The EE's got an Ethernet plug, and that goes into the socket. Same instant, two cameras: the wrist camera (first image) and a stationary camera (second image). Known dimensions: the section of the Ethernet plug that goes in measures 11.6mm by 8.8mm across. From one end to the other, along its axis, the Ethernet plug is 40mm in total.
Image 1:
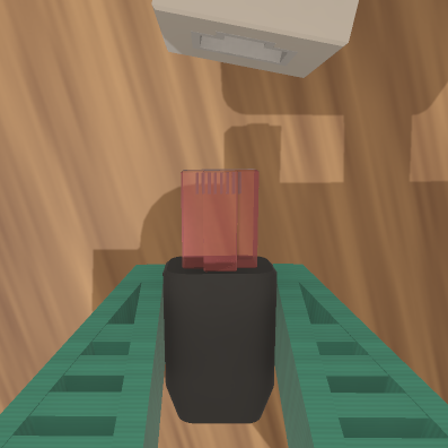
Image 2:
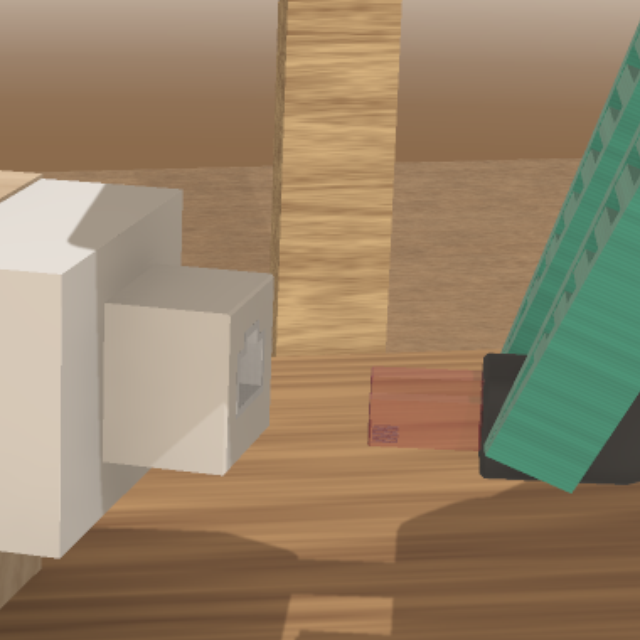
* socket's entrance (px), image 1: [241, 49]
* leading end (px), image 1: [219, 169]
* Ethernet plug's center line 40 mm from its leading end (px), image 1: [218, 404]
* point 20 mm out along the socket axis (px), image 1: [213, 191]
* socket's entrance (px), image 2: [250, 373]
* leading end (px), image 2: [369, 410]
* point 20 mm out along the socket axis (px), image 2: [393, 387]
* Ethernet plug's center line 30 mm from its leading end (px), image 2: [595, 419]
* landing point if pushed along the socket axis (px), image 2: [250, 397]
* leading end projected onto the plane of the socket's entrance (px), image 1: [241, 55]
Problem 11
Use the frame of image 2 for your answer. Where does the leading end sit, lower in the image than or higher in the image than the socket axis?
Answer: lower
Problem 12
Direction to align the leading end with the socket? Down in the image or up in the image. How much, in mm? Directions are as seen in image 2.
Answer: up, 3 mm
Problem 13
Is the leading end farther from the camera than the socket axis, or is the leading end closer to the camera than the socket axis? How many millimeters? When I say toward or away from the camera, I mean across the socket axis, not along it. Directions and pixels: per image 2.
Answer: farther, 1 mm
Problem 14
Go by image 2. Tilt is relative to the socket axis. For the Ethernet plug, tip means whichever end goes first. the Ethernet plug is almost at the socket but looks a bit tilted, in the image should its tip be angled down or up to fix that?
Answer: its tip should be angled up.
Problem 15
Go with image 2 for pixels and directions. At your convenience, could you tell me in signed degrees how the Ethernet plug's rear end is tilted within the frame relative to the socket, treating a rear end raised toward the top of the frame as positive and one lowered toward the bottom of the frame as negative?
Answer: +3°
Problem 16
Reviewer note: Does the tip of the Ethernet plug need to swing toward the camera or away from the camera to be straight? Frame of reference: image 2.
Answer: The tip needs to swing 11° away from the camera.
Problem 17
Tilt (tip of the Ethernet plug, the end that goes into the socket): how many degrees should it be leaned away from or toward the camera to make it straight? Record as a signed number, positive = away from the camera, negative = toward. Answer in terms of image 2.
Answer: 11°
